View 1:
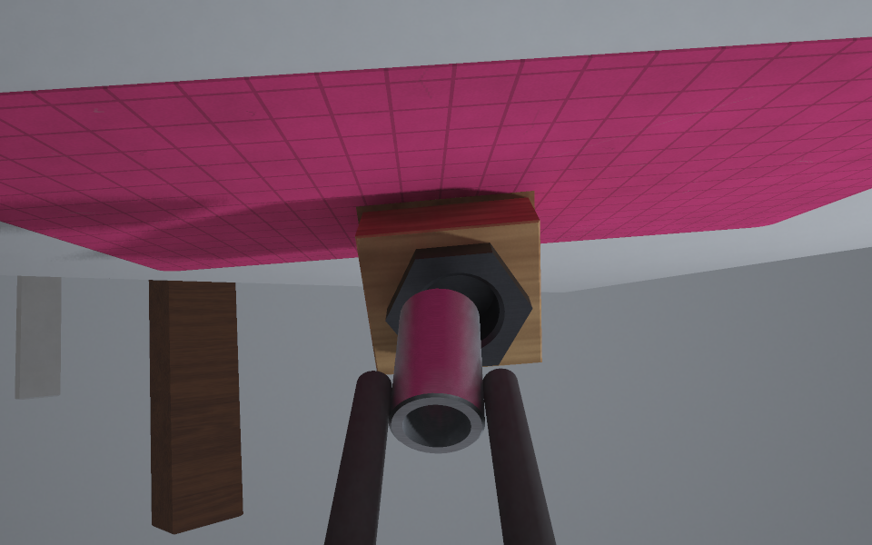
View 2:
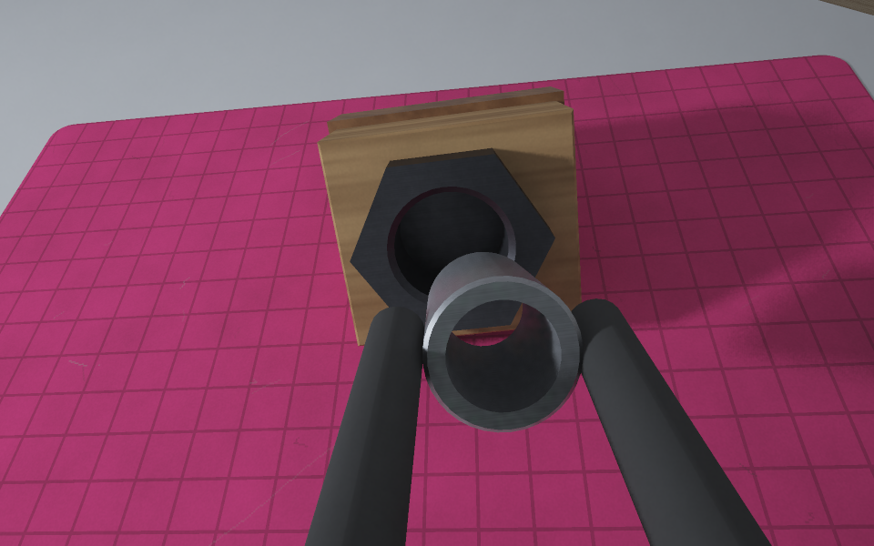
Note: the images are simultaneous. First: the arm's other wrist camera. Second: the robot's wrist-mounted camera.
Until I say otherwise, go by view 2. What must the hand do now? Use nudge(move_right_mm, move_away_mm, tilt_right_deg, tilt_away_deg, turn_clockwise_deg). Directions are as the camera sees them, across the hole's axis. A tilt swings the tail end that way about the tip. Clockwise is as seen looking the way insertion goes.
nudge(-8.0, -9.9, -2, 14, 0)
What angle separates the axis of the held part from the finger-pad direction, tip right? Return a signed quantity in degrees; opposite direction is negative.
-2
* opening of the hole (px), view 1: (458, 314)
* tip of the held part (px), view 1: (439, 319)
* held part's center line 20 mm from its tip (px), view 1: (438, 357)
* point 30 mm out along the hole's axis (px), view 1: (462, 354)
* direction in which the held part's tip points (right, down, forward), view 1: [0.02, -0.62, 0.78]
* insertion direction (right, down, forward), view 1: [-0.01, -0.42, 0.91]
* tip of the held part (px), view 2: (482, 307)
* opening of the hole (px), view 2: (451, 250)
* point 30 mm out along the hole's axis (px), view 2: (451, 288)
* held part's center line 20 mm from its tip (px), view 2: (489, 323)
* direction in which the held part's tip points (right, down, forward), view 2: [0.00, -0.13, 0.99]
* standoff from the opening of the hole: 20.6 mm
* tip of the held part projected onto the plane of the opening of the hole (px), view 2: (479, 279)
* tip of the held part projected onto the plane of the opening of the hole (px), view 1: (438, 294)
